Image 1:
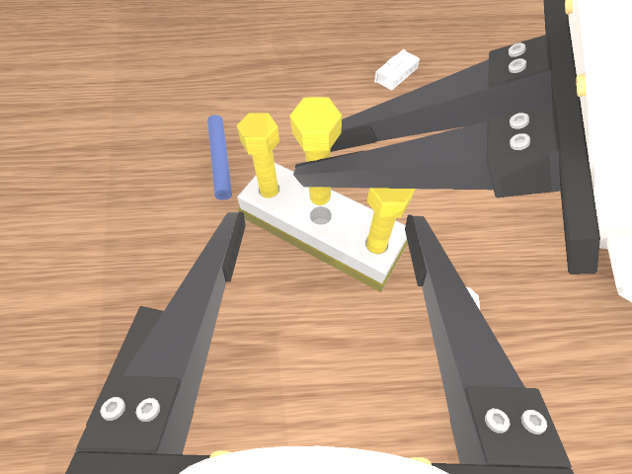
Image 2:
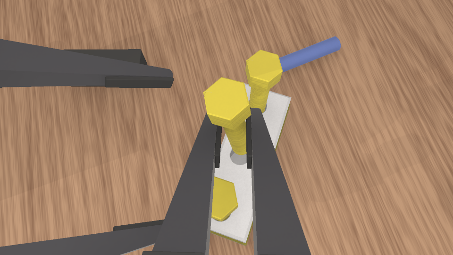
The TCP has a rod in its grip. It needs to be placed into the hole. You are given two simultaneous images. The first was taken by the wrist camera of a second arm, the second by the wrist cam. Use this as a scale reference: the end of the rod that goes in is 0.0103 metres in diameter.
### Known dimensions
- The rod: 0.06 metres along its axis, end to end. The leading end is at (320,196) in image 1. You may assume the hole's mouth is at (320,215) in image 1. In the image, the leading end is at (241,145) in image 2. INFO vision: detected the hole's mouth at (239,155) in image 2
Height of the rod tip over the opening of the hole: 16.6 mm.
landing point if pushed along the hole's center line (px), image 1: (320,214)
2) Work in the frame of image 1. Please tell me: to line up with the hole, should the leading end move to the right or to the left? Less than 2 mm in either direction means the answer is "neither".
neither
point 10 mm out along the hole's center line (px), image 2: (240,150)
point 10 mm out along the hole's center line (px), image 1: (320,204)
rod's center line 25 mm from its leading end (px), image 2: (236,129)
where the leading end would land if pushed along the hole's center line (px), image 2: (240,154)
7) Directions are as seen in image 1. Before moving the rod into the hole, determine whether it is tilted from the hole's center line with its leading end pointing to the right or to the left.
right
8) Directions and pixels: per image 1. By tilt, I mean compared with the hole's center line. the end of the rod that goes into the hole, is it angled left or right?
right
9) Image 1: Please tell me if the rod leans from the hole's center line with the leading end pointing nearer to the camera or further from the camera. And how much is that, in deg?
further, 7 deg
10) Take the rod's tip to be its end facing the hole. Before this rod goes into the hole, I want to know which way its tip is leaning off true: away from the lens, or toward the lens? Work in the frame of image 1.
Away from the lens
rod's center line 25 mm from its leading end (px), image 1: (318,168)
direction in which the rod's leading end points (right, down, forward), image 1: [0.04, 0.38, 0.92]
